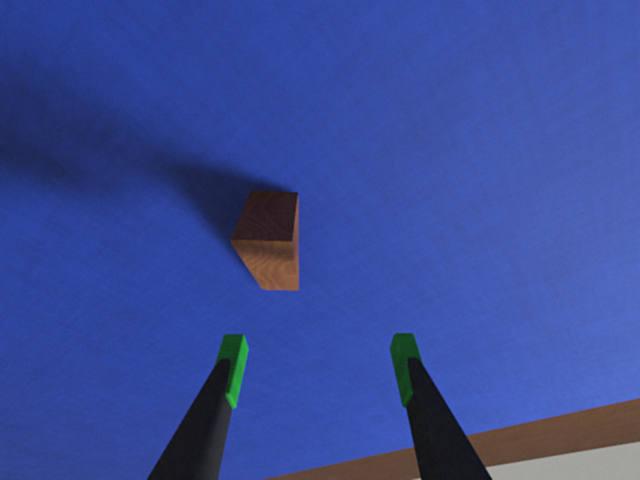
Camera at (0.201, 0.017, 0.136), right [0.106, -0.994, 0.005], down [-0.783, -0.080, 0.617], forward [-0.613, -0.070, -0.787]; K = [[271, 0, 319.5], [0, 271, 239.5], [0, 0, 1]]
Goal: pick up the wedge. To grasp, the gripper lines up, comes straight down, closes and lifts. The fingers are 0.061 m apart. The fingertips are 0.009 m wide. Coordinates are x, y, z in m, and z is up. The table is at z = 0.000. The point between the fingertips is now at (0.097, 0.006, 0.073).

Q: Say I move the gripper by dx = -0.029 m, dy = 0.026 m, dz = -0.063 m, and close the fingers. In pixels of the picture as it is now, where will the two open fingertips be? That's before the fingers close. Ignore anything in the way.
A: (229, 278) and (321, 277)

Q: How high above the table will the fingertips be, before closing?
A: 0.010 m

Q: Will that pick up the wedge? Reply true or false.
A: true
